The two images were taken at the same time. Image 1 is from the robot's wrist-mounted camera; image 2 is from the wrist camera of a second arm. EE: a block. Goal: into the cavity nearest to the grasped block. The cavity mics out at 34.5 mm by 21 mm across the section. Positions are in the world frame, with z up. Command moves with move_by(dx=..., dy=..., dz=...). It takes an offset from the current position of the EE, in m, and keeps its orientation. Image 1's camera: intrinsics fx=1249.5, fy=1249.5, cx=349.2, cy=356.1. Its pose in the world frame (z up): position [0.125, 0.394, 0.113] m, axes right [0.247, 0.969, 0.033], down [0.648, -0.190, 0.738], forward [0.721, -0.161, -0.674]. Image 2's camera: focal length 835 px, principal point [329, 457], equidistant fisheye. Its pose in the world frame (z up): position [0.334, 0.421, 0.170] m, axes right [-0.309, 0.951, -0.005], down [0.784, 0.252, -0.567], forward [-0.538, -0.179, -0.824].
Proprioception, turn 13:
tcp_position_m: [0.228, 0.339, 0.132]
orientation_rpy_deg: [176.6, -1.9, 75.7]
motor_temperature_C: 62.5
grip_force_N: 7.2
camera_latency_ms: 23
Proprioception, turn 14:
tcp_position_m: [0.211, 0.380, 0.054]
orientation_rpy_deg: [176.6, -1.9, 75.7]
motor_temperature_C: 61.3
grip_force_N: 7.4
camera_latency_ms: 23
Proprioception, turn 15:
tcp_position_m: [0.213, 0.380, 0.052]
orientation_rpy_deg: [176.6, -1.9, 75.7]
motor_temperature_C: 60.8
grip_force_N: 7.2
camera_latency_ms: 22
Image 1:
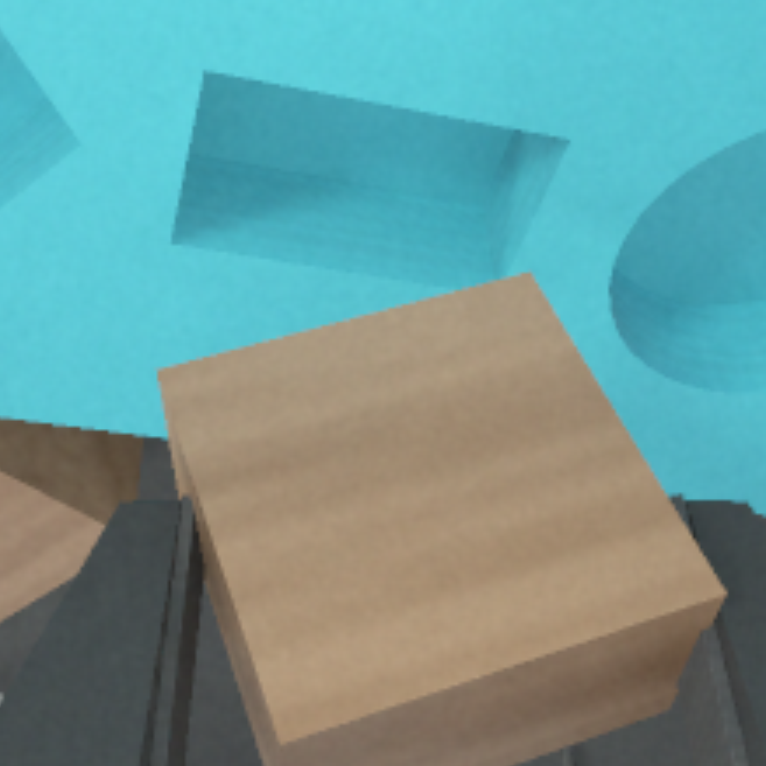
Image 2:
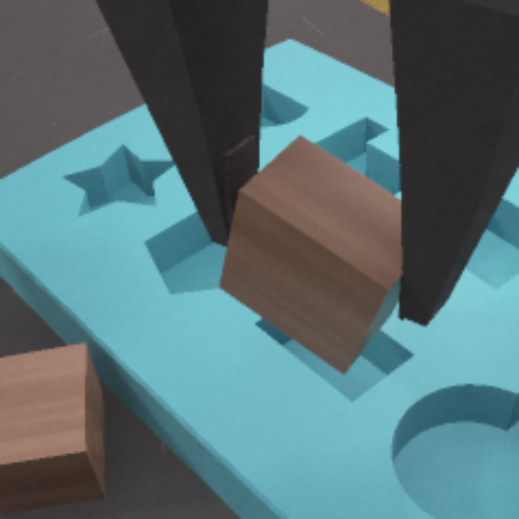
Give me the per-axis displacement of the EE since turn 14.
[0.002, 0.000, -0.002]
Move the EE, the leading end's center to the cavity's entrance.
move_by(dx=-0.007, dy=0.004, dz=-0.018)
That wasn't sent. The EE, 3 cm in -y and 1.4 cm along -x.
move_by(dx=-0.014, dy=-0.030, dz=0.000)
